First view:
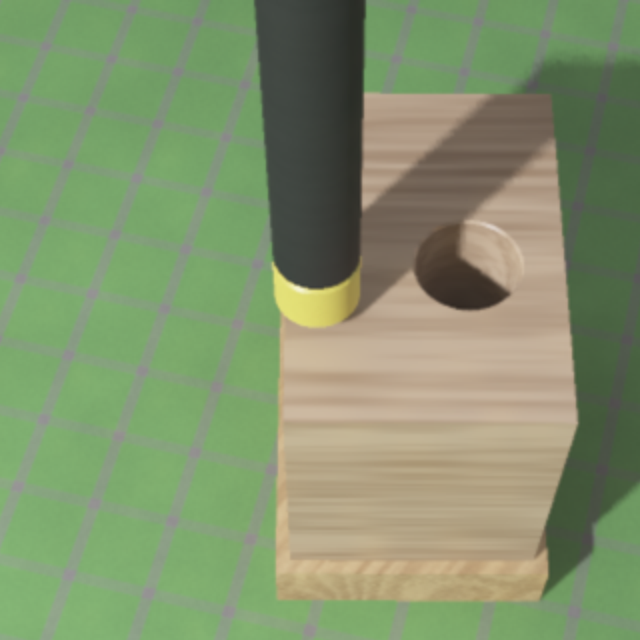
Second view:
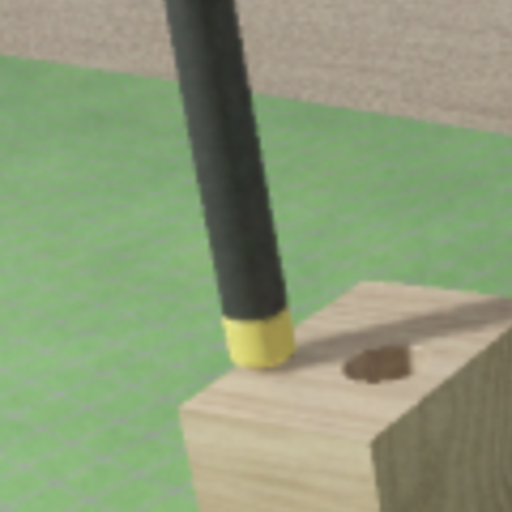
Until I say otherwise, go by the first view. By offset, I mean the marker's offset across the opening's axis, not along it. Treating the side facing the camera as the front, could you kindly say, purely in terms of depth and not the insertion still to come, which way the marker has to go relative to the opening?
Toward the back

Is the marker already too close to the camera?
Yes

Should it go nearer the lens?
No

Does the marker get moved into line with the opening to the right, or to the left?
right

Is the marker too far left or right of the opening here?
left
